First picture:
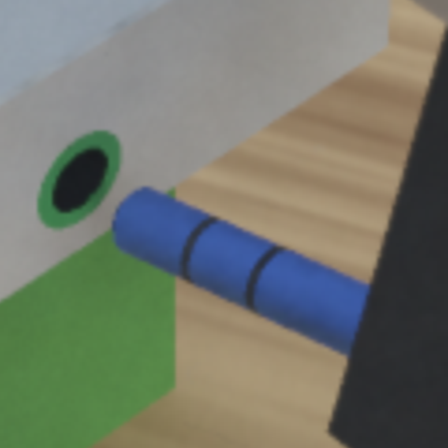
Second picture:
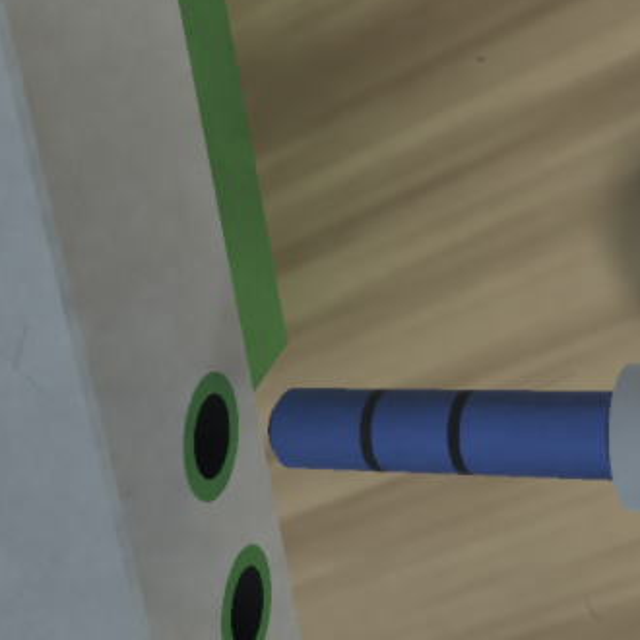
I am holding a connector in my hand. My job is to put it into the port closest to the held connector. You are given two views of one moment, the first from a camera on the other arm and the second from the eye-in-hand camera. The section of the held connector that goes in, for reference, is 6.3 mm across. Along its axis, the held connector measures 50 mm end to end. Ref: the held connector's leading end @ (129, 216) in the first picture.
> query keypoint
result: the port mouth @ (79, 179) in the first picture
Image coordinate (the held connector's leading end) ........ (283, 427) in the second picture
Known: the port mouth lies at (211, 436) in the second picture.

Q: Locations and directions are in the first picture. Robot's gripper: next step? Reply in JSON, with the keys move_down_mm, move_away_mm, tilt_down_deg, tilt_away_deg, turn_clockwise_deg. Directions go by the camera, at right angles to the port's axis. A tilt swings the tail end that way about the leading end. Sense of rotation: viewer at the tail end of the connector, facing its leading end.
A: {"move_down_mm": 0.0, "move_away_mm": -0.8, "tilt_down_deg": 10, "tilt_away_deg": 5, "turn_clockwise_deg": 0}
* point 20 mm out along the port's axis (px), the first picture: (233, 293)
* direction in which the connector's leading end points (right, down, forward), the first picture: [-0.69, -0.36, 0.63]
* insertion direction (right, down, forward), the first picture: [-0.64, -0.52, 0.57]
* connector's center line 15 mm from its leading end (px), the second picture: (447, 431)
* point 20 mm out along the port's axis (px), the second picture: (445, 440)
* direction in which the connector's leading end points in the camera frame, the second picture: [-0.91, 0.08, 0.41]
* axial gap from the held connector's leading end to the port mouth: 6 mm
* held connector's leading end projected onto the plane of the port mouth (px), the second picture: (214, 426)
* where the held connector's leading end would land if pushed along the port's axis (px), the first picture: (83, 182)
